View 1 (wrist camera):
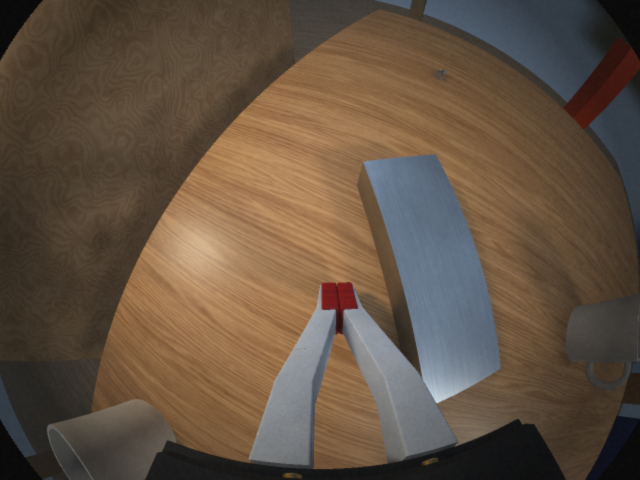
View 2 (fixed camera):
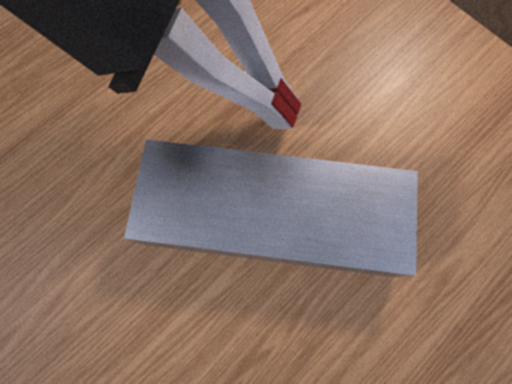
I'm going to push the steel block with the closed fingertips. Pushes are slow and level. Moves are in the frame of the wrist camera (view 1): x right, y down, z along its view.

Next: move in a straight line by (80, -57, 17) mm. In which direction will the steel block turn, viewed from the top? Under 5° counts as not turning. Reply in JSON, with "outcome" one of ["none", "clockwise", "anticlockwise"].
{"outcome": "clockwise"}
